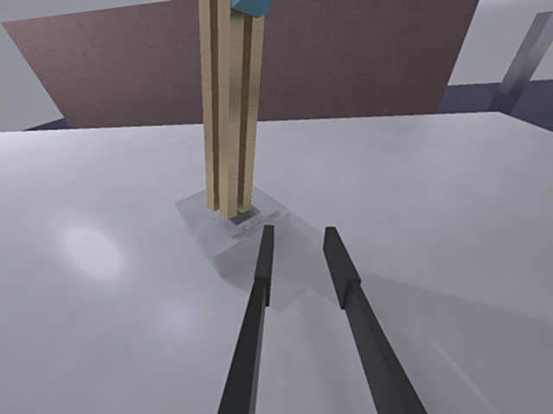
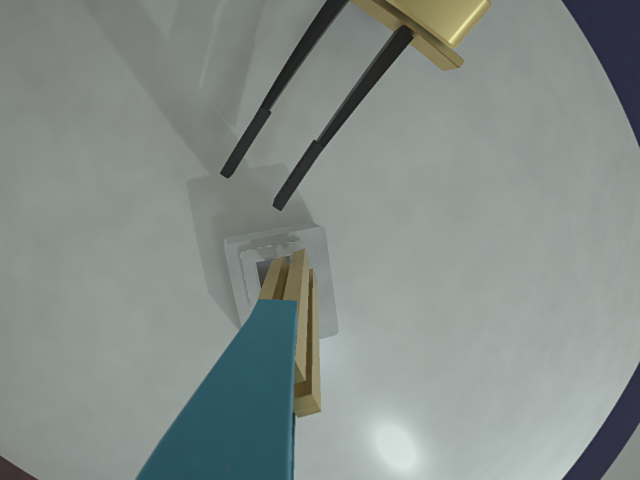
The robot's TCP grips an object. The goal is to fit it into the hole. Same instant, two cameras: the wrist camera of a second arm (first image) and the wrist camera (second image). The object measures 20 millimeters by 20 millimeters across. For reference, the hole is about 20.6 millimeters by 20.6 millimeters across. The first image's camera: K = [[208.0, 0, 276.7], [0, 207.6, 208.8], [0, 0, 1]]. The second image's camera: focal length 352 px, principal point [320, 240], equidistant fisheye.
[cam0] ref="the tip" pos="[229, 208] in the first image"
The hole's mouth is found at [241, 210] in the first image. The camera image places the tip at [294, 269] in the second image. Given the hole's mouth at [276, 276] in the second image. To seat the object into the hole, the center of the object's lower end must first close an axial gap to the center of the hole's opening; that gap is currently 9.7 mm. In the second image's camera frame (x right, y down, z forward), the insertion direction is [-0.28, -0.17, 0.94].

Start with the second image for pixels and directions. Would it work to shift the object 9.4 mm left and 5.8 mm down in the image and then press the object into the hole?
Not yet. Tilt the object's tail end 15° right and 4° up in the image, pivoting on its tip. Twist it 13° clockwise, as seen from its tail end. Then make that move, and slide it straight in.
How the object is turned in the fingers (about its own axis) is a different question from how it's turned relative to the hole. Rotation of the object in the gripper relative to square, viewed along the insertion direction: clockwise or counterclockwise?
Counterclockwise
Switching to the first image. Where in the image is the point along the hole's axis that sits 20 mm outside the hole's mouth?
[236, 186]
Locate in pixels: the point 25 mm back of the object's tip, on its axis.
[229, 171]
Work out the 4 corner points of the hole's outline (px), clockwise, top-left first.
[222, 210], [245, 198], [261, 210], [236, 223]
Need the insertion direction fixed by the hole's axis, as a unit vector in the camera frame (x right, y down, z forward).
[0.07, 0.78, 0.62]
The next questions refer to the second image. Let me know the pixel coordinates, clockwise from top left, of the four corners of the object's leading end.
[272, 260], [304, 248], [317, 279], [285, 290]
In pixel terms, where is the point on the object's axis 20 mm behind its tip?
[292, 282]
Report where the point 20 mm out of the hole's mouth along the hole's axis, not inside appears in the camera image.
[282, 286]
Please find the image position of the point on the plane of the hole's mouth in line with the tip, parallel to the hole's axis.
[291, 265]
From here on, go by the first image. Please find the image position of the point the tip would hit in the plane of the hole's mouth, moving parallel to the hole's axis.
[232, 219]
